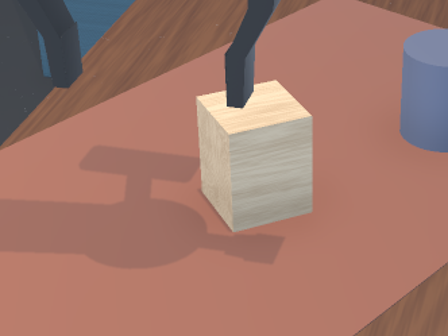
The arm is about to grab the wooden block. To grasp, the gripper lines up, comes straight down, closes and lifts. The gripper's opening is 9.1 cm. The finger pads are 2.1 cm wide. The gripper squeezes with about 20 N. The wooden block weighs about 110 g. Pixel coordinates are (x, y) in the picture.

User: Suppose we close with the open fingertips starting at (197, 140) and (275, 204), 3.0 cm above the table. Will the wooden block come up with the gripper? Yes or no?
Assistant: Yes
